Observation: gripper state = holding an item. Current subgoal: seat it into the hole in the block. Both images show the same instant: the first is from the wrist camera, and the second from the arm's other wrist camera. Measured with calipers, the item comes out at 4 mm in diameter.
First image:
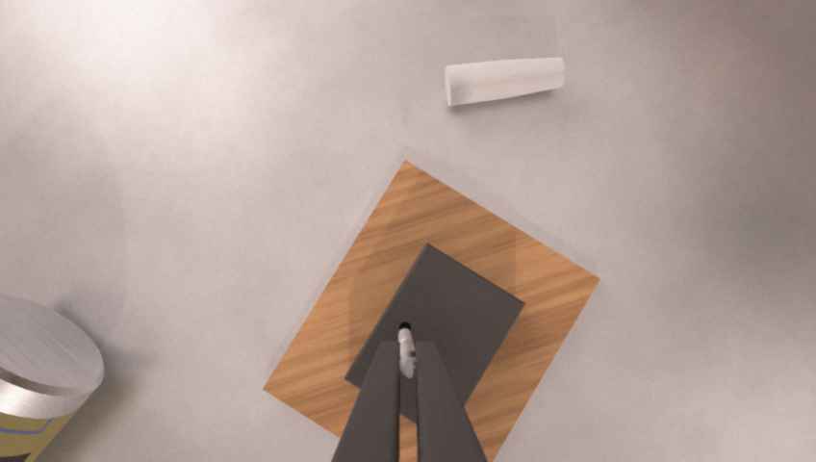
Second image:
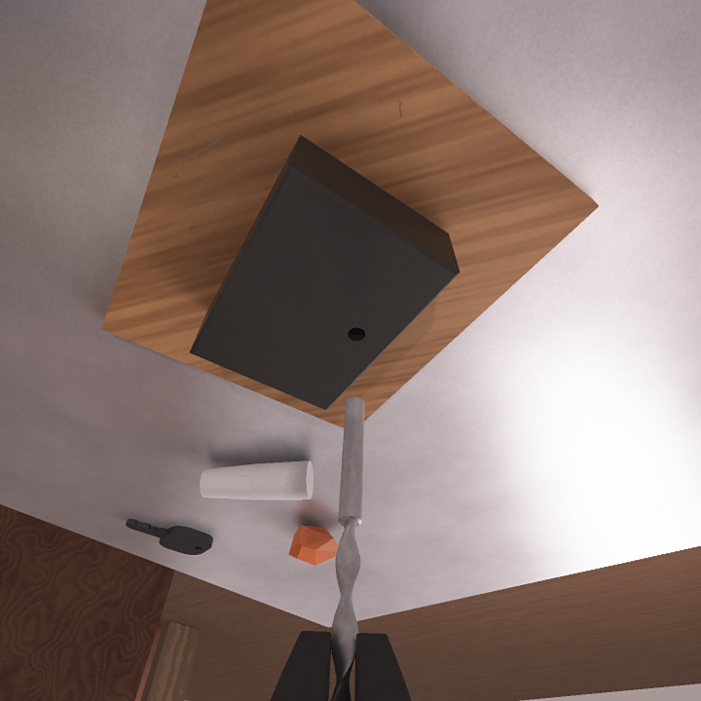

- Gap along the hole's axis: 21 mm
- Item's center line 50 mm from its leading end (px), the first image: (408, 361)
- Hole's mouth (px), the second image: (356, 334)
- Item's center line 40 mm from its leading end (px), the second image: (345, 620)
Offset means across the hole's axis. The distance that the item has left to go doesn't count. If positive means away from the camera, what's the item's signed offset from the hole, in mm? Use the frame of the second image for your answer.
+1 mm
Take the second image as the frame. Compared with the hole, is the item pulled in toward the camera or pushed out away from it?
Pushed out
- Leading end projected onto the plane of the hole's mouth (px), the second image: (356, 336)
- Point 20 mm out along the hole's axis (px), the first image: (405, 336)
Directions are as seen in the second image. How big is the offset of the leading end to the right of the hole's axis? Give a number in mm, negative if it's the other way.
0
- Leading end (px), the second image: (355, 401)
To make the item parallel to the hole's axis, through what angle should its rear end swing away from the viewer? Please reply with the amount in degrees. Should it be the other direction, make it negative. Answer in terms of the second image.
-2
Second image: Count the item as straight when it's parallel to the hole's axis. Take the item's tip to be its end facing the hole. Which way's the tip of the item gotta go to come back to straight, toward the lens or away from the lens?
Away
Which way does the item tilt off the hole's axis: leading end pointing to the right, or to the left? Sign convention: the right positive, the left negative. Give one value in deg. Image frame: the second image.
1
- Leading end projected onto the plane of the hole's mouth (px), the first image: (405, 325)
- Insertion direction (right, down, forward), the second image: [0.03, -0.68, 0.73]
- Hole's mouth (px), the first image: (405, 327)
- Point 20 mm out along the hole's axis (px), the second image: (355, 396)
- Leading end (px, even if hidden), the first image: (404, 334)
